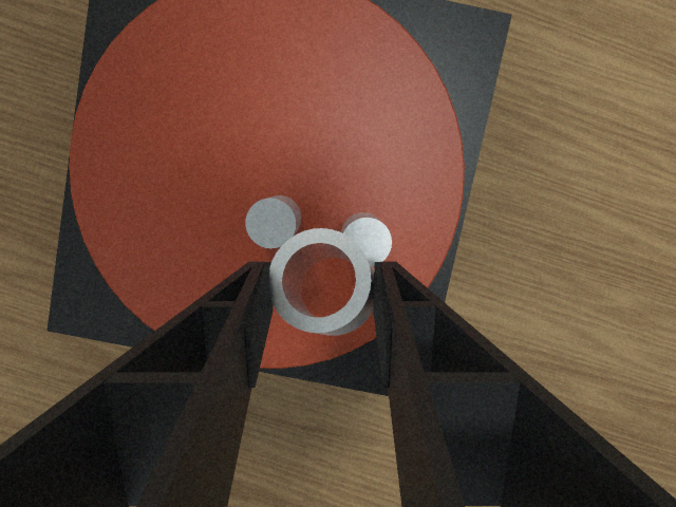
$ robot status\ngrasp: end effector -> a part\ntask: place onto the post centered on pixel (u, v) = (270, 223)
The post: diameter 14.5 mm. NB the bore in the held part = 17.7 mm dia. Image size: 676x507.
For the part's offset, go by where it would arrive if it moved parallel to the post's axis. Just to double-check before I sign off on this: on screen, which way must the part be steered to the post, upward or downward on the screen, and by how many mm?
Upward, 17.0 mm

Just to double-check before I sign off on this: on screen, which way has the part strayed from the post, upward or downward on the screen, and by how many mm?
Downward, 17.0 mm

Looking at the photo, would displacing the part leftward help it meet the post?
Yes

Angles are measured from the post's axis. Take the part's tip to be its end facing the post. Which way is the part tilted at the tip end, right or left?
Right

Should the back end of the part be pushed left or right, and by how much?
Right, 9°

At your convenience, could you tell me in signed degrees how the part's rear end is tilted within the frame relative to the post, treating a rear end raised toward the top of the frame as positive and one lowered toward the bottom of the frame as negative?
+18°

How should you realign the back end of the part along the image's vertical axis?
Tilt it down

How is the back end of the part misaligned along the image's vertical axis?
Tilted up
